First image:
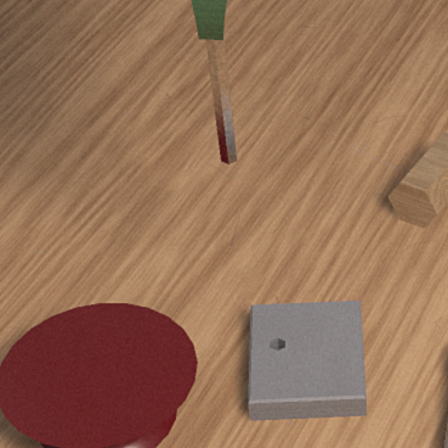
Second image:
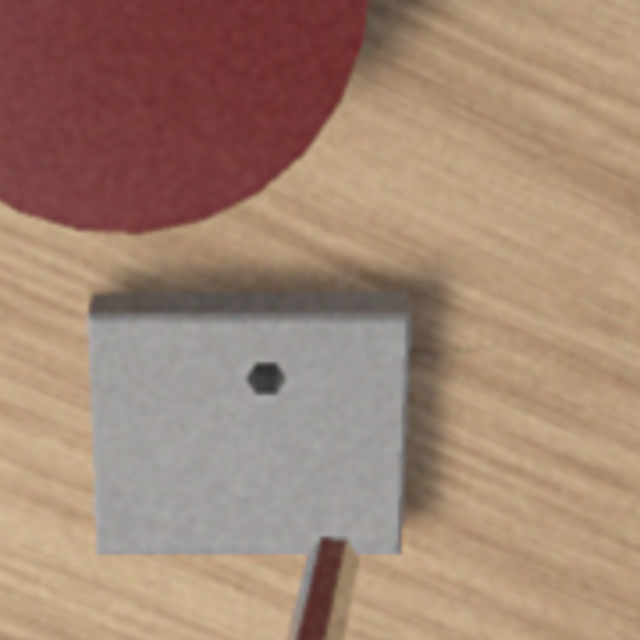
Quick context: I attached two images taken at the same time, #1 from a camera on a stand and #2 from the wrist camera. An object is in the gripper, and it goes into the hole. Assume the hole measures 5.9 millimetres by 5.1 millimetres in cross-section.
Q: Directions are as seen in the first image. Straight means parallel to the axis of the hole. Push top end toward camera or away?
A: away
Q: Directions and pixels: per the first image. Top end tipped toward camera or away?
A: toward
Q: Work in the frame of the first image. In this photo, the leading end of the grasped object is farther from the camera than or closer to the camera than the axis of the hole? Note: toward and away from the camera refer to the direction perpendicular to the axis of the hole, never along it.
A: Farther
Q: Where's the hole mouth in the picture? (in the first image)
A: [277, 344]
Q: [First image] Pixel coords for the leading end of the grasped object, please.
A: [229, 158]
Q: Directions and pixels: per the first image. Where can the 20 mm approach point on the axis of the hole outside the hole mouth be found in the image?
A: [274, 301]
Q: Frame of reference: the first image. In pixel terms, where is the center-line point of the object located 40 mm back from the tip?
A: [217, 58]
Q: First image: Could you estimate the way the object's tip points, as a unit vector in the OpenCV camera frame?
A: [0.00, 0.63, 0.78]
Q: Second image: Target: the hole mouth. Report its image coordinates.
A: [266, 378]
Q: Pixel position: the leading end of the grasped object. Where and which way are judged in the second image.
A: [333, 556]
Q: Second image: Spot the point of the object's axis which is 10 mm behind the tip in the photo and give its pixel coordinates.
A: [323, 602]
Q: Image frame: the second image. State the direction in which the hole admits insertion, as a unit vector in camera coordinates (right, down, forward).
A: [0.00, -0.44, 0.90]
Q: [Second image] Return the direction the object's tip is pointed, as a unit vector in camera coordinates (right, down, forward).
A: [0.14, -0.44, 0.89]
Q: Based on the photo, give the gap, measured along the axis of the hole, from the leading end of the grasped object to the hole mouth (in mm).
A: 74.3 mm
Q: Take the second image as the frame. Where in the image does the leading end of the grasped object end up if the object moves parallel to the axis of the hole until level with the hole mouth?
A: [312, 311]
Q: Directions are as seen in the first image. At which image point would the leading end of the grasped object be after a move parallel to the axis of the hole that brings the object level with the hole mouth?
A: [247, 331]
